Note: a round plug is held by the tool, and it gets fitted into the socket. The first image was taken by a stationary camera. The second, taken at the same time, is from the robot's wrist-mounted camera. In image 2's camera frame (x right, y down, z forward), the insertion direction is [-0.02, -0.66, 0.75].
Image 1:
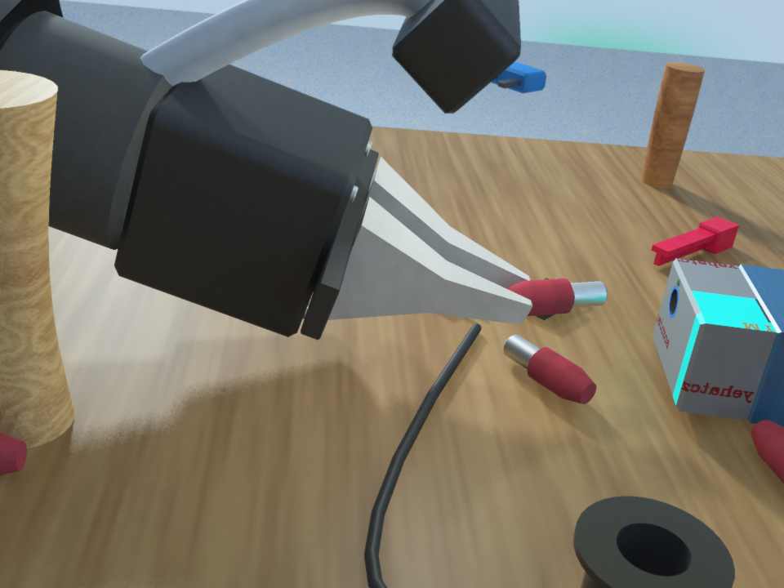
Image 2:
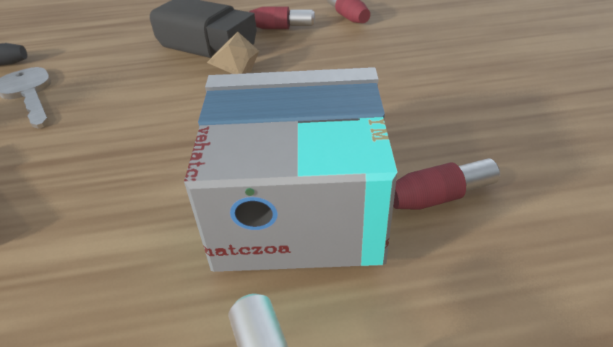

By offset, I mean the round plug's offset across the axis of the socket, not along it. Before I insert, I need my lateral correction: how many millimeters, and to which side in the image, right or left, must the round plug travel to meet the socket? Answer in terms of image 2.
0.6 mm, left
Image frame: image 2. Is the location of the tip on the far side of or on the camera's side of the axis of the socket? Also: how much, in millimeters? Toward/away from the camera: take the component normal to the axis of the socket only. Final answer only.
0.2 mm to the camera's side
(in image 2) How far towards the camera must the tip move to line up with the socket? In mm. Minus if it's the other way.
-0.2
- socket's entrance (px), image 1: [673, 301]
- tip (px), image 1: [603, 293]
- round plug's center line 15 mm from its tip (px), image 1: [562, 296]
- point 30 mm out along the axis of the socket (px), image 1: [584, 290]
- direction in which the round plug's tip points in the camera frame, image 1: [0.96, -0.06, 0.27]
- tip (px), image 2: [248, 303]
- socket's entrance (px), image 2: [253, 214]
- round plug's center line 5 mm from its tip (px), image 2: [255, 326]
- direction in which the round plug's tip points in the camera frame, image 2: [-0.37, -0.61, 0.70]
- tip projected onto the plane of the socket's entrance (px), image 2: [256, 213]
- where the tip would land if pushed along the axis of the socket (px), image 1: [674, 302]
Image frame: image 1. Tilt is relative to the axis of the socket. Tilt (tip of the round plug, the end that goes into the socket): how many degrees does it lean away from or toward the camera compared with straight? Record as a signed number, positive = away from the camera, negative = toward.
18°
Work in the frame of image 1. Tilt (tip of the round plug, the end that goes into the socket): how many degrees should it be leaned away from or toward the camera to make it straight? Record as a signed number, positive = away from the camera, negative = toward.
-18°
